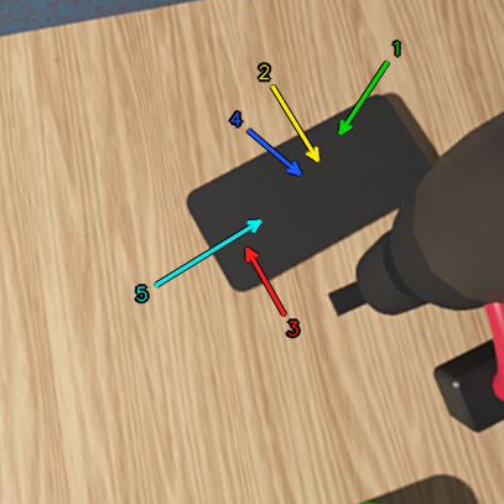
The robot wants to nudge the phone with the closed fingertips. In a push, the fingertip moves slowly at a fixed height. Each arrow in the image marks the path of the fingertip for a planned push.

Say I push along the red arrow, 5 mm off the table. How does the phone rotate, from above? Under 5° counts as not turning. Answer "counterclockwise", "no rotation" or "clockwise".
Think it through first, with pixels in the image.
The push goes from (284, 314) to (247, 249).
In the image, it goes mostly up.
The center of mass is at (311, 190).
The push's line passes left of the center of mass.
Pushing up, left of the center of mass, turns it clockwise.
Answer: clockwise
